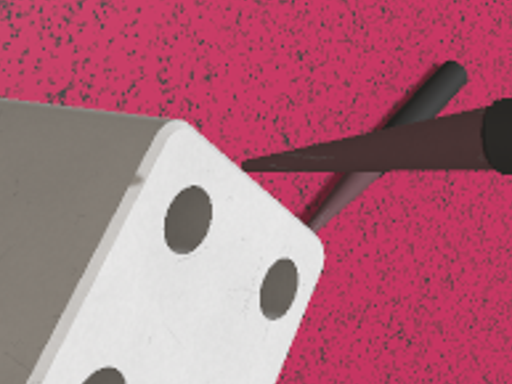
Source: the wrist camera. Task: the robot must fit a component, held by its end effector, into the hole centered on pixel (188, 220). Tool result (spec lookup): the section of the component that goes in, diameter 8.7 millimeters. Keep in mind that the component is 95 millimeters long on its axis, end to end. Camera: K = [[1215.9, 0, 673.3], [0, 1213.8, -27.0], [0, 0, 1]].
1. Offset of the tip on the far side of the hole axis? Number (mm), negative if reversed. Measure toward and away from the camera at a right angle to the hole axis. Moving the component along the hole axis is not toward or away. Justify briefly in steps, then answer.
Tip at [245, 166], hole at [188, 220]
Gap along the axis ≈ 13.3 mm
Pushed straight in, it lands at [169, 155]
Its miss has a component of 33.0 px to the near side
Scale that way ≈ 4.62 px/mm
Offset = 33.0 / 4.62 = 7.1 mm
=> -7.1

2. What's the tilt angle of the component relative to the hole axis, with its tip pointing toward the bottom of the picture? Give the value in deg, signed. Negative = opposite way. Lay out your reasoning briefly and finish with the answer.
Tip at [245, 166]
30 mm back along its center line: [429, 145]
If it were straight, that would be at [430, 191]
The difference has a component of 45.0 px toward the top of the picture
At about 7.56 px/mm, that's 45.0 / 7.56 = 6.0 mm
Its tail end leans asin(6.0 / 30) = 12° that way, so its tip points toward the bottom of the picture
=> 12

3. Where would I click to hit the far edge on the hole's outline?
[210, 222]

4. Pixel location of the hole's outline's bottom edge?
[180, 254]

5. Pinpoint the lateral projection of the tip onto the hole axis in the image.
[262, 231]
